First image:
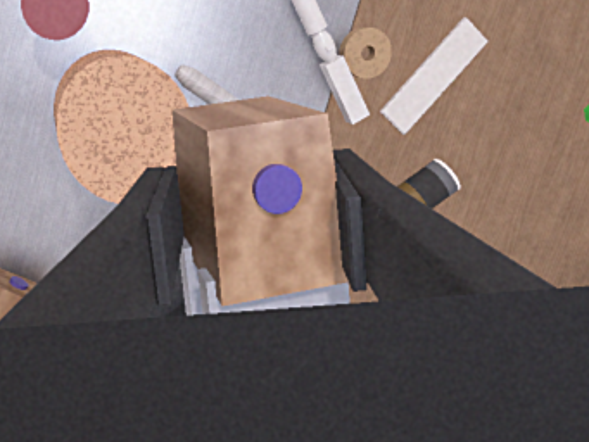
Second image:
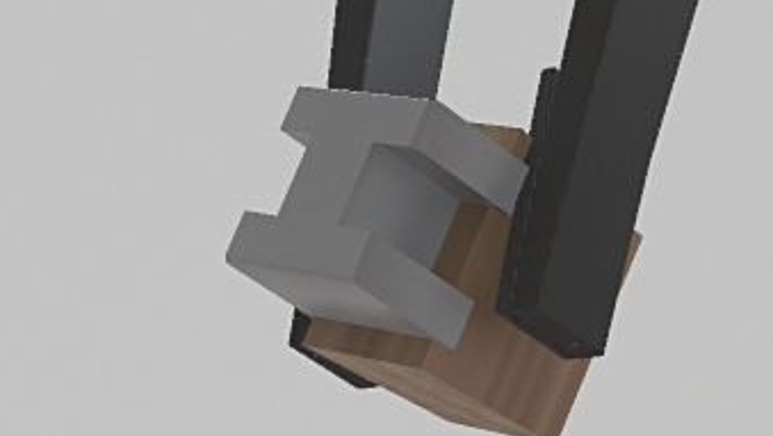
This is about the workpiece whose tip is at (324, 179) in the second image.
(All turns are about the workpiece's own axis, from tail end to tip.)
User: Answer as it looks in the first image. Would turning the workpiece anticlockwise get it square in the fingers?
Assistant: no
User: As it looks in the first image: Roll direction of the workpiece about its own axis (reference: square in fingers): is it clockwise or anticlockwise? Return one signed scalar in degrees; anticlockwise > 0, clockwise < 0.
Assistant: 16
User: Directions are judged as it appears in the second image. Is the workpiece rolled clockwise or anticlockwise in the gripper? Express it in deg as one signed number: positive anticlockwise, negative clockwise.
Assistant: -16
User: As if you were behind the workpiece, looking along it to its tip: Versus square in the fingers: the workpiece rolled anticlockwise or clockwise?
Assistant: anticlockwise
